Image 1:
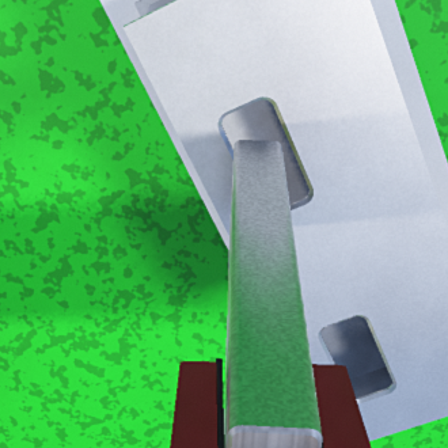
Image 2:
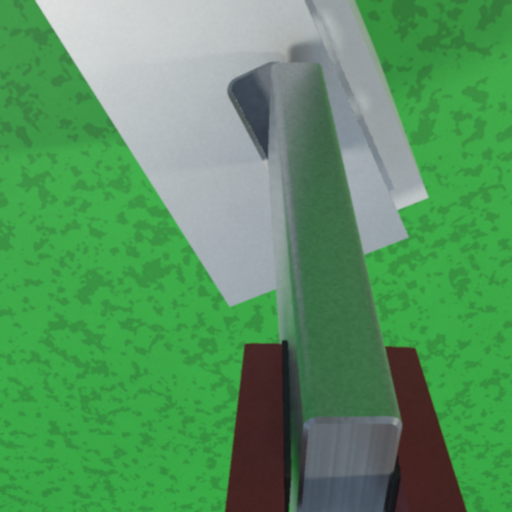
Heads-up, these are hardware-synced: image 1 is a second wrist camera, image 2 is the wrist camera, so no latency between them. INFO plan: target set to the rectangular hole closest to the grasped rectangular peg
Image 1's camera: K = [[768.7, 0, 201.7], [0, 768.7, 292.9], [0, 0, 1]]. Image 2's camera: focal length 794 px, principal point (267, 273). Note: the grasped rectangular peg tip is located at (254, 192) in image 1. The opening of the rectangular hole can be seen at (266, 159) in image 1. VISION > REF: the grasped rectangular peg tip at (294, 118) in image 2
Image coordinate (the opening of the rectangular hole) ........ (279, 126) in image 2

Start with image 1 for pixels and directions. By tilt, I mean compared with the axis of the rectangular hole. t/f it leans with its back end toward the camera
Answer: true
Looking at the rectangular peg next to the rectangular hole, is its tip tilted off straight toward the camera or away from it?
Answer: Its tip is tilted off away from the camera.
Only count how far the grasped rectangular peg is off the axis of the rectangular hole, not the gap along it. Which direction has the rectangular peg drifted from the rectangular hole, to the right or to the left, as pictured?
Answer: It has drifted to the left.
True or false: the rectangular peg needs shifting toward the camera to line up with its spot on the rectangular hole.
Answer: True
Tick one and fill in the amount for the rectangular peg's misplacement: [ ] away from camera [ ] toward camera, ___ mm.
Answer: Away from camera, 5 mm
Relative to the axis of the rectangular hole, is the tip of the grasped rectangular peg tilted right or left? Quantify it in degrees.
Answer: right, 0.9°
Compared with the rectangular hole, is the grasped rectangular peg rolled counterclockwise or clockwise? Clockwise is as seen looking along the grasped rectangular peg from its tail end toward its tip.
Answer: clockwise
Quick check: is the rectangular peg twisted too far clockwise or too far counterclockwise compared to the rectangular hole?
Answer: clockwise
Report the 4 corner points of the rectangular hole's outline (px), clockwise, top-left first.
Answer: (218, 119), (269, 97), (312, 197), (264, 217)
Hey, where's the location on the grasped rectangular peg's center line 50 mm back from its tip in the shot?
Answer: (258, 293)
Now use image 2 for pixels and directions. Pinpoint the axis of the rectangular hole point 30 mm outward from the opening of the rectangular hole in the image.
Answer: (283, 185)
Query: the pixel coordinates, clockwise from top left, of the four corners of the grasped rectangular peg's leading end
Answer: (273, 63), (320, 64), (312, 167), (270, 167)
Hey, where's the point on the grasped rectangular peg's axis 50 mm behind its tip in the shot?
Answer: (310, 240)
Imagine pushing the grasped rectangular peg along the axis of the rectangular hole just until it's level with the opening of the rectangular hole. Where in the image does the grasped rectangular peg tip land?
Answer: (292, 104)
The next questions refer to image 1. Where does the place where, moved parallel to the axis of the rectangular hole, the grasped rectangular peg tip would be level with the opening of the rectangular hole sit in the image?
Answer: (253, 180)
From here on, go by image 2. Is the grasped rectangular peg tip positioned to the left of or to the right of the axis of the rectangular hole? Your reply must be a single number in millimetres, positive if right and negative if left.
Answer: +4
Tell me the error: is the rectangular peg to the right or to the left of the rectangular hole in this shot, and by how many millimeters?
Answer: To the right, 4 millimeters
